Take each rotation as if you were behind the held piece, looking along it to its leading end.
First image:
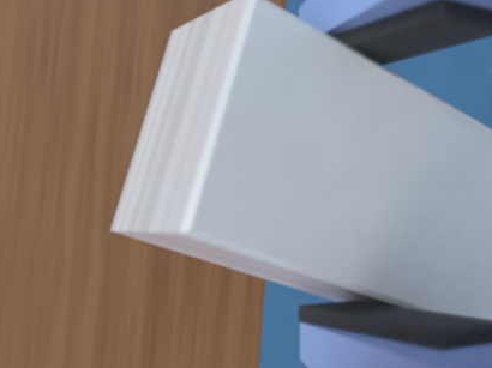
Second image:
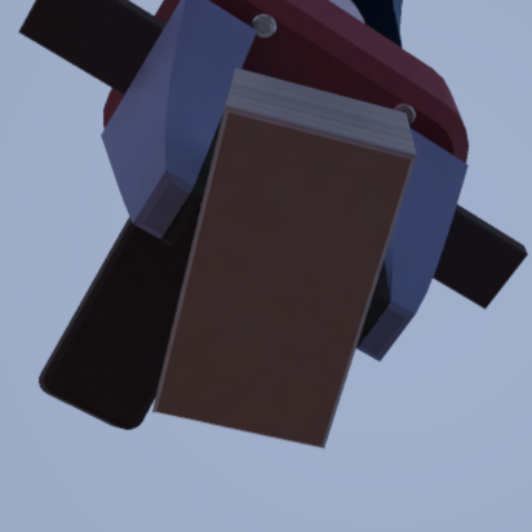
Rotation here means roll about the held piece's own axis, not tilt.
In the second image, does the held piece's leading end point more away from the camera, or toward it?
toward
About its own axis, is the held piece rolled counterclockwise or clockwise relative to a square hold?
clockwise
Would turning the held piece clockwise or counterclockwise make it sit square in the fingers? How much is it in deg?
counterclockwise, 18°
